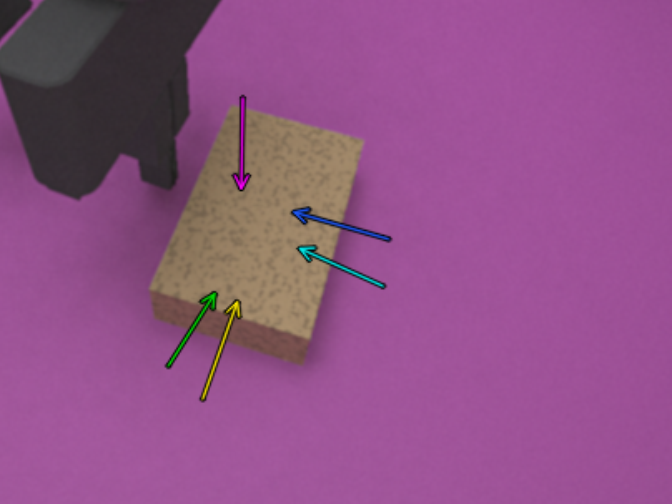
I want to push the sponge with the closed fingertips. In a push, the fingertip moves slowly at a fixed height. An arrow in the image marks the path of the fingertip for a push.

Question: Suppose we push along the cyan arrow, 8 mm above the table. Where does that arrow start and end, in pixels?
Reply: From [383, 286] to [300, 248]

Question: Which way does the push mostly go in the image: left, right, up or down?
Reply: left

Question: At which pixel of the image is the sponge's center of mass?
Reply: [264, 225]

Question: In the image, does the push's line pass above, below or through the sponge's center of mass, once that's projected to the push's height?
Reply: Through it

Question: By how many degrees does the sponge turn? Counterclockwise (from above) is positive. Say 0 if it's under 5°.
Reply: 0
